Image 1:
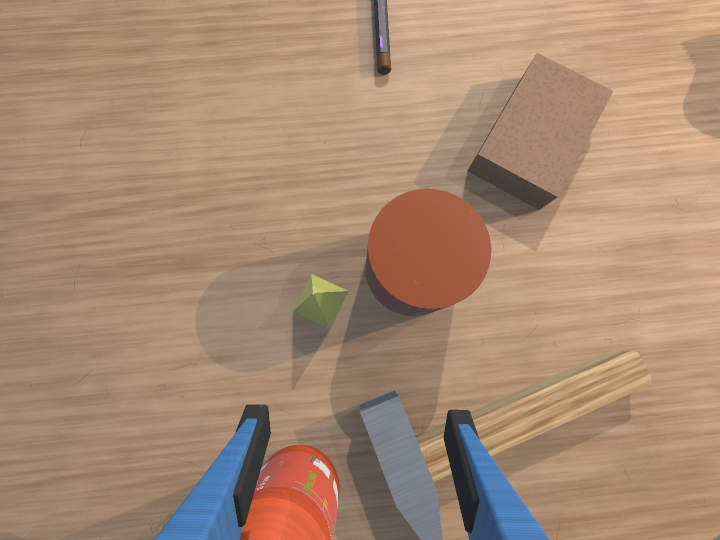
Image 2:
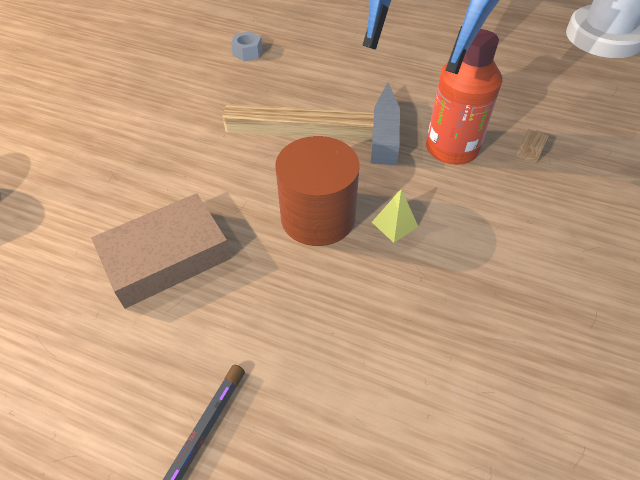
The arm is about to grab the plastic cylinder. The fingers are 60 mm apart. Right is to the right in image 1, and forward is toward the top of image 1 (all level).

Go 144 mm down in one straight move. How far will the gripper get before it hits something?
About 53 mm
